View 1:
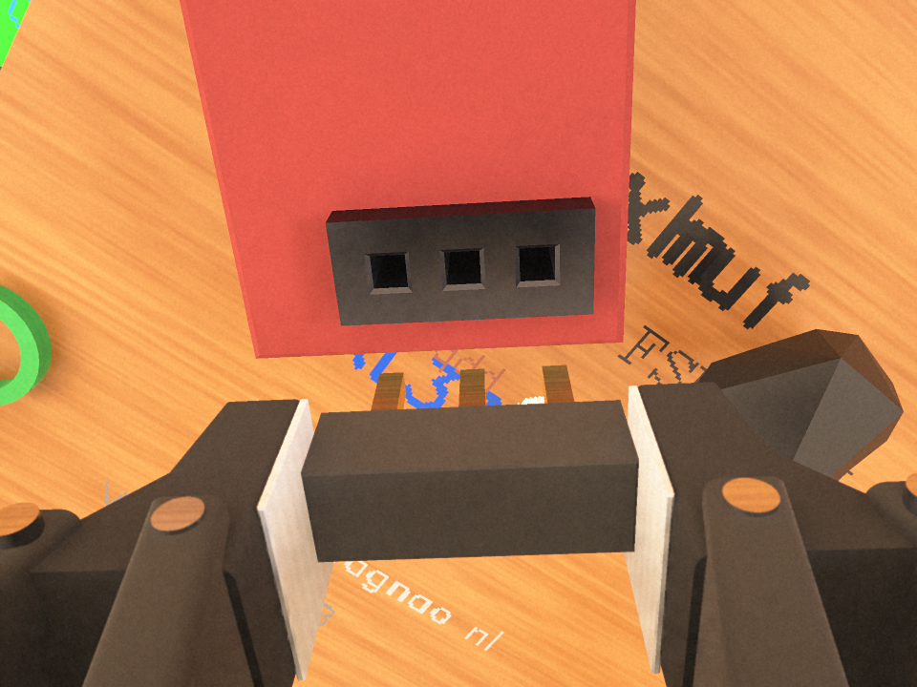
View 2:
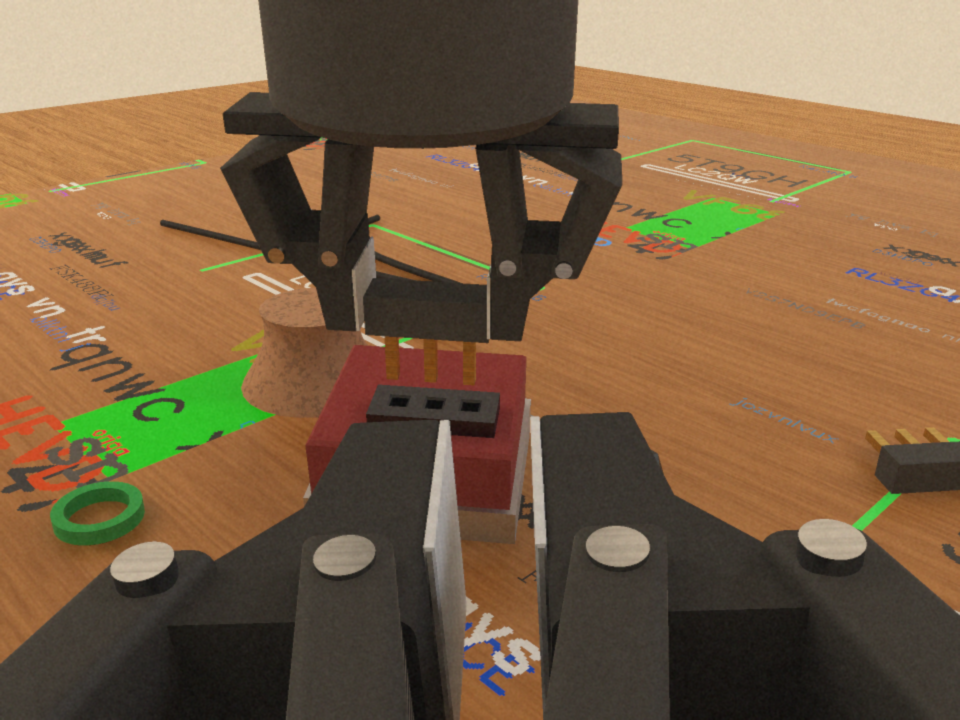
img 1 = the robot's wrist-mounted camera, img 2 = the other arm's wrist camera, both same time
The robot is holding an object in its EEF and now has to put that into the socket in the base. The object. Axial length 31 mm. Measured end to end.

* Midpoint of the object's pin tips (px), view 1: (473, 379)
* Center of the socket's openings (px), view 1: (462, 269)
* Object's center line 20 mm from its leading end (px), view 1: (472, 459)
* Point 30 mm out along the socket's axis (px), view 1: (456, 358)
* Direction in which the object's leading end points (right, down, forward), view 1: [0.02, -0.45, 0.89]
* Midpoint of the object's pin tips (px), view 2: (431, 379)
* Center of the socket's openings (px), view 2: (434, 403)
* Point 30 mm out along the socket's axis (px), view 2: (431, 323)
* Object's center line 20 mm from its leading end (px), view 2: (430, 322)
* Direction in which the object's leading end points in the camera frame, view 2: [-0.01, 0.86, 0.51]
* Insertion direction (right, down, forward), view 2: [0.00, 0.86, 0.51]
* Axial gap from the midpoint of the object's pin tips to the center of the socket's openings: 16.3 mm
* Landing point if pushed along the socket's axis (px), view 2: (432, 422)
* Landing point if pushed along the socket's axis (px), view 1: (474, 330)

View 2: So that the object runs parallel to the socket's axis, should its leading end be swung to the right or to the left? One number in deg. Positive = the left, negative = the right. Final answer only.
0

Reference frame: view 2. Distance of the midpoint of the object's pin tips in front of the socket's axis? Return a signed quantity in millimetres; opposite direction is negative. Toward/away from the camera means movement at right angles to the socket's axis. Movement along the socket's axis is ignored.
+11.1

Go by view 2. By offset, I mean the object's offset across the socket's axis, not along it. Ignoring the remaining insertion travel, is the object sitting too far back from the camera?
No.
